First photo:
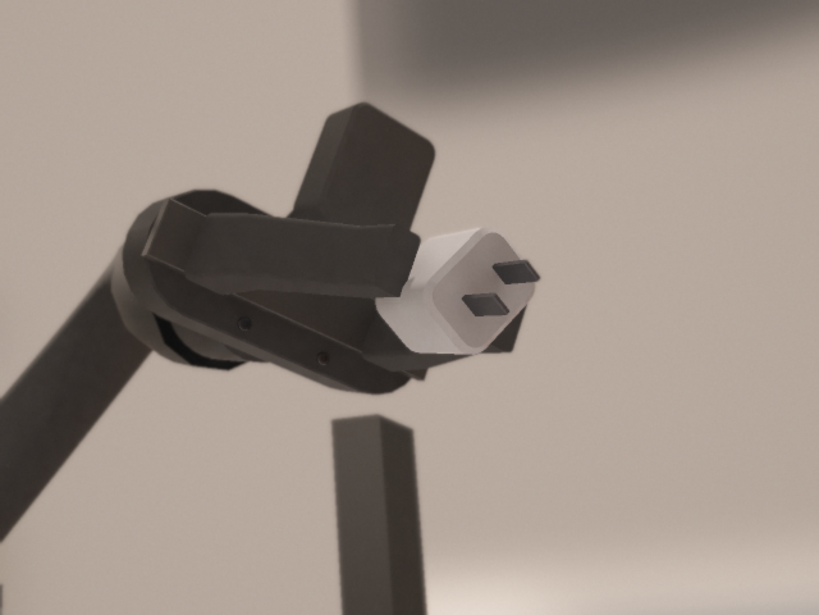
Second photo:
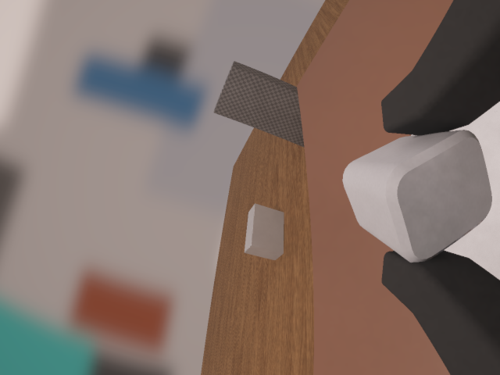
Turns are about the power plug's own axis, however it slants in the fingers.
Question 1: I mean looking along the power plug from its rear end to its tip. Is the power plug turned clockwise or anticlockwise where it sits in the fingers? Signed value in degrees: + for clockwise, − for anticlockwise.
-25.2

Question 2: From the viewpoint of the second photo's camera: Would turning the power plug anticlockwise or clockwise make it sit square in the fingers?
Clockwise
